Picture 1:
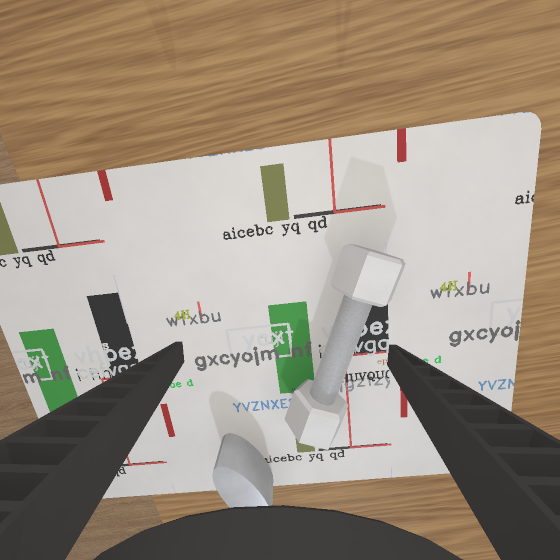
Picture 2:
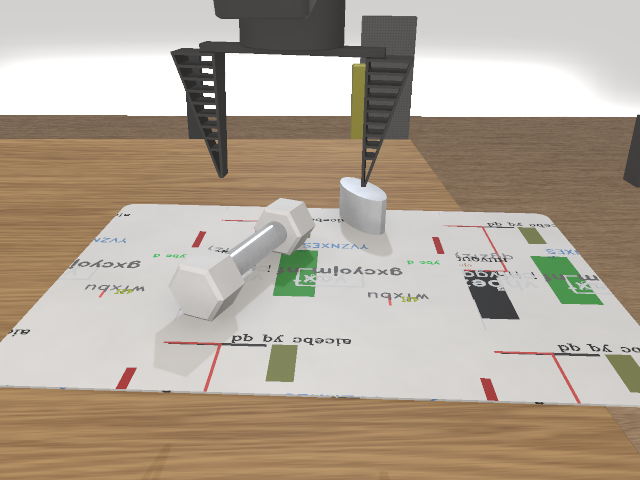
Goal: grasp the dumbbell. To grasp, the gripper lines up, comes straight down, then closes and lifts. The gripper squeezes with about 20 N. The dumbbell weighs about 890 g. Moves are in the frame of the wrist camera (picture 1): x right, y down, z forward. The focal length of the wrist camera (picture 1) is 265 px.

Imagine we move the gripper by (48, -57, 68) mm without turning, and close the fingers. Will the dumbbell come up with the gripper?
No

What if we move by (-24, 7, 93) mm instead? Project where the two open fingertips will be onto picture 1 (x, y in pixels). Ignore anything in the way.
(194, 330) and (316, 332)

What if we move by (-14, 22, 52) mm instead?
(190, 362) and (338, 364)

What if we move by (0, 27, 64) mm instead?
(213, 364) and (353, 366)

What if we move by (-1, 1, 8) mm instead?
(186, 350) and (379, 353)

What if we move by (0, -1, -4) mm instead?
(180, 351) and (391, 354)

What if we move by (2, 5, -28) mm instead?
(162, 381) and (419, 385)

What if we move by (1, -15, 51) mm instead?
(211, 311) and (360, 313)

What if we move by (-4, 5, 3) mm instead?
(178, 359) and (378, 362)
